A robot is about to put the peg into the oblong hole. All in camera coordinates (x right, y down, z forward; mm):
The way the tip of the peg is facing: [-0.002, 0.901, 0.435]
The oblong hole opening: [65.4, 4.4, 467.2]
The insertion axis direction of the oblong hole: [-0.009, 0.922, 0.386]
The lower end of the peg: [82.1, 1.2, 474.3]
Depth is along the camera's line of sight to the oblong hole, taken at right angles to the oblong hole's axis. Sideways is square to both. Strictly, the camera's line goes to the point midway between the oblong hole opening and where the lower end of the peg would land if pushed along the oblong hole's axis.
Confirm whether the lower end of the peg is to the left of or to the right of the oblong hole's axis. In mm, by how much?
right, 15.1 mm
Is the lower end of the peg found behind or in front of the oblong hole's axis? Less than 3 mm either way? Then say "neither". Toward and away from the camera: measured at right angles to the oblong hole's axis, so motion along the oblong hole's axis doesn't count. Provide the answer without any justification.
behind
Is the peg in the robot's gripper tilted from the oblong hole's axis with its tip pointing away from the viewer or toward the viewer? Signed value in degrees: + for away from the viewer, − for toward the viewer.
3.1
